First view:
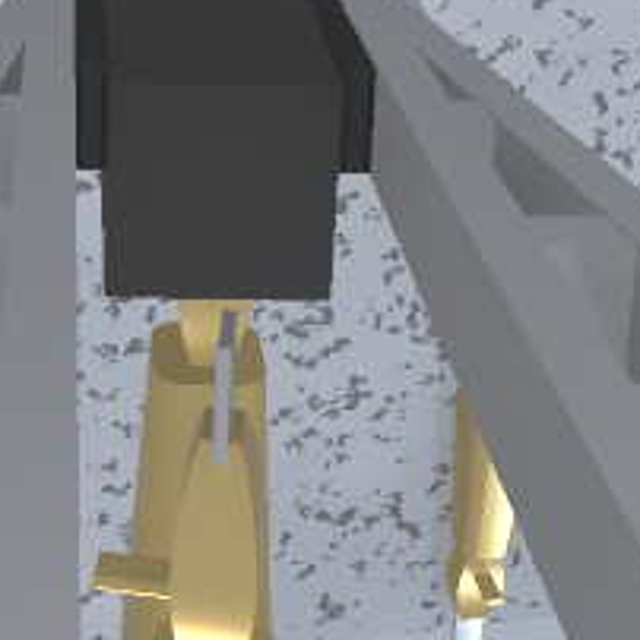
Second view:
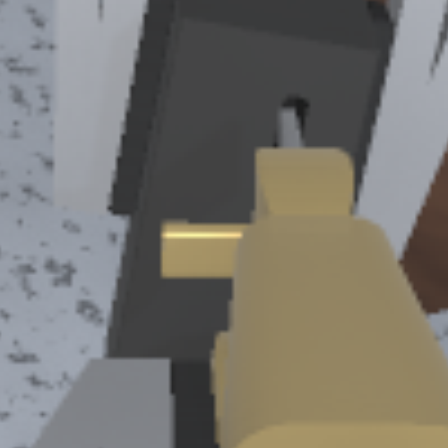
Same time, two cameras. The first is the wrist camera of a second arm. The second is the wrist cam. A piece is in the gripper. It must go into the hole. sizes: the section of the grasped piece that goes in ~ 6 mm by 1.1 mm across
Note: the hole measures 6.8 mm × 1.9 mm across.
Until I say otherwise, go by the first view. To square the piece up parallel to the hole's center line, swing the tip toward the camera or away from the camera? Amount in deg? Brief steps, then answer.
Tip at (227, 328)
20 mm back along its center line: (217, 566)
If it were straight, that would be at (216, 560)
The difference has a component of 5.9 px toward the camera
At about 8.77 px/mm, that's 5.9 / 8.77 = 0.7 mm
Its tail end leans asin(0.7 / 20) = 2° that way, so its tip points away from the camera
Answer: toward, 2°

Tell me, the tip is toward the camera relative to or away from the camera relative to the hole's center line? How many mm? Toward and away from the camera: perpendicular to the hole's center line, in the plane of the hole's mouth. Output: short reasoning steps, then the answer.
The first view: tip at (227, 328), hole at (238, 244)
The second view: tip at (286, 146), hole at (288, 138)
Let g be the gap along the axis, d the offset away from the first view's camera, and s the offset to the right in the first view
s ≈ -0.5 mm
In the first view it looks 6.0 mm out along the axis: 0.88 g - 0.47 d = 6.0
In the second view it looks 0.6 mm out along the axis: 0.35 g + 0.92 d + 0.2 s = 0.6
Solving: g = 6.0 mm, d = -1.5 mm
Answer: toward, 1.5 mm

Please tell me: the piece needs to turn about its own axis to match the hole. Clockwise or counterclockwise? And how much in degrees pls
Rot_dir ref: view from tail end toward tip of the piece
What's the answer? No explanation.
clockwise, 10°

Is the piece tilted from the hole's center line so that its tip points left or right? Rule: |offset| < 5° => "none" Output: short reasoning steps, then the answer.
Tip at (227, 328)
20 mm back along its center line: (217, 566)
If it were straight, that would be at (216, 560)
The difference has a component of 0.8 px right
At about 13.3 px/mm, that's 0.8 / 13.3 = 0.1 mm
Its tail end leans asin(0.1 / 20) = 0° that way
Answer: none
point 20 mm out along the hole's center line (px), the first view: (227, 480)
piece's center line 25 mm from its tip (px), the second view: (308, 270)
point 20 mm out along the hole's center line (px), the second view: (302, 239)
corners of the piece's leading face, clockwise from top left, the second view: (280, 107), (295, 107), (292, 184), (278, 184)
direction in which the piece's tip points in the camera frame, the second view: [0.01, -0.36, 0.93]
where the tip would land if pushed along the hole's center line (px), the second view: (282, 118)
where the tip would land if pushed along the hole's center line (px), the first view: (230, 254)
